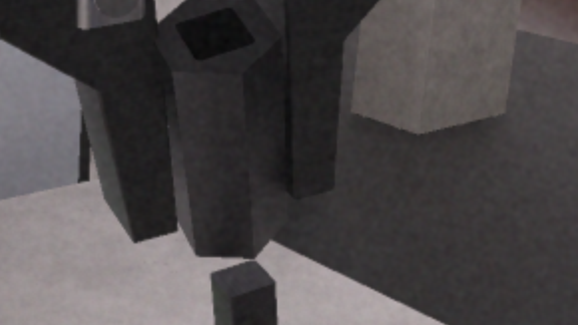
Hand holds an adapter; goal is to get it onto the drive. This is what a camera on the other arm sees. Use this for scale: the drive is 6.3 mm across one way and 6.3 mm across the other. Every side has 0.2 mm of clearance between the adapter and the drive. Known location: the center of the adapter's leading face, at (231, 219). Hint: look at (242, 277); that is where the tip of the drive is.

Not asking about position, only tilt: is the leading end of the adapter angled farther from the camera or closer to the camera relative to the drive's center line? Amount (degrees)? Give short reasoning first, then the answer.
If it were straight, the adapter would be seen about 61° from end-on
It's seen about 40° from end-on
Its tail end leans 61 - 40 = 21° closer to the camera, so its leading end points farther from the camera
Answer: 21° farther
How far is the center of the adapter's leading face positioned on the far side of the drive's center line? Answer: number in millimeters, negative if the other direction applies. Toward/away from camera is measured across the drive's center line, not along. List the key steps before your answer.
Leading end at (231, 219), drive at (242, 277)
Gap along the axis ≈ 6.7 mm
Pushed straight on, it lands at (234, 266)
Its miss has a component of 12.2 px farther from the camera
Scale that way ≈ 4.3 px/mm
Offset = 12.2 / 4.3 = 2.8 mm
Answer: 2.8
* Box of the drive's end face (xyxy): [209, 258, 276, 297]
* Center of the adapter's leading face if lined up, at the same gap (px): (239, 230)
